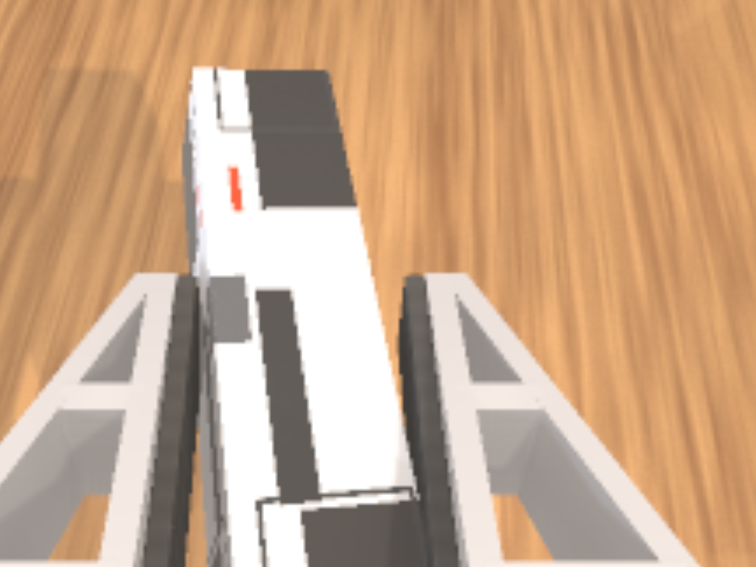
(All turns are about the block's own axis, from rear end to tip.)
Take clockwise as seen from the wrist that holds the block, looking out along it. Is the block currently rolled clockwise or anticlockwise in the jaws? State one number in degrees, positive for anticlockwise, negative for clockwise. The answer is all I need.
-10.0
